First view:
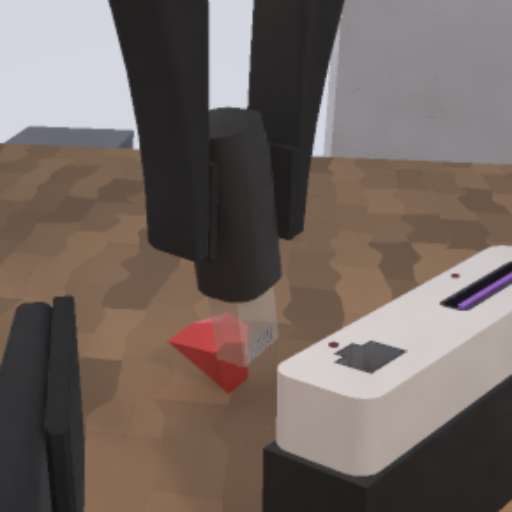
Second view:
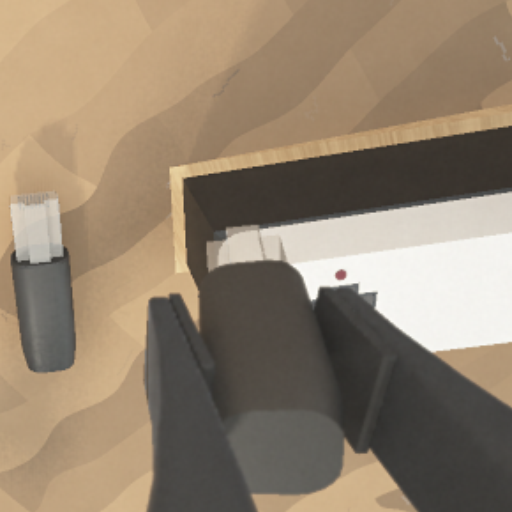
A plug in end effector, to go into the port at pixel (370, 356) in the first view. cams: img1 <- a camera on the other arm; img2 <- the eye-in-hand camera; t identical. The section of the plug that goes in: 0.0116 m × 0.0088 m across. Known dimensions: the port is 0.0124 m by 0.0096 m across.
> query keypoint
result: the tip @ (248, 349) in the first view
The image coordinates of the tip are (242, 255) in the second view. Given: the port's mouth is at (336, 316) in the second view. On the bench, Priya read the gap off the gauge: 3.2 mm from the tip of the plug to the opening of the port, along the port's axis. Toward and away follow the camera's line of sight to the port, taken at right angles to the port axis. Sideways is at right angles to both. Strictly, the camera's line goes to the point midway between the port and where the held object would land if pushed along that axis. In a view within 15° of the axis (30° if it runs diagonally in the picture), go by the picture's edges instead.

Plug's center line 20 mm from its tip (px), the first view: (237, 259)
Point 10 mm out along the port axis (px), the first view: (373, 309)
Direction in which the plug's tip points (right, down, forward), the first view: [0.16, 0.84, 0.51]
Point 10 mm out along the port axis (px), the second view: (360, 346)
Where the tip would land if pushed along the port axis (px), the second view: (238, 247)
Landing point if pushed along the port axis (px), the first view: (247, 364)

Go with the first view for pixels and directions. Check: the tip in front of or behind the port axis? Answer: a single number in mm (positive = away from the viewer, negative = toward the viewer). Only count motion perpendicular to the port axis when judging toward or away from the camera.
-5.4

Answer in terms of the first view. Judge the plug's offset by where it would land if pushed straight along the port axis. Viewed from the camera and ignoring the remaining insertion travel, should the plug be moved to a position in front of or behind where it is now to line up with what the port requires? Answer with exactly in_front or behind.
behind

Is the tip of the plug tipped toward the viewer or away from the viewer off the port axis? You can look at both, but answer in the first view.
Away

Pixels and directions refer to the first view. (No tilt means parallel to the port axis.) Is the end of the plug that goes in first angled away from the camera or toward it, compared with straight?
away

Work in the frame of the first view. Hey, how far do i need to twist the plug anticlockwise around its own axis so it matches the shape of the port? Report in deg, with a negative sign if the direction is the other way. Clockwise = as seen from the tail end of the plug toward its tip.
-2.0

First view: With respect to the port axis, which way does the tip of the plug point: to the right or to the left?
Right

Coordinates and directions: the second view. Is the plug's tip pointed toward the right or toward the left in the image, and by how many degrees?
Toward the right, 9.5°
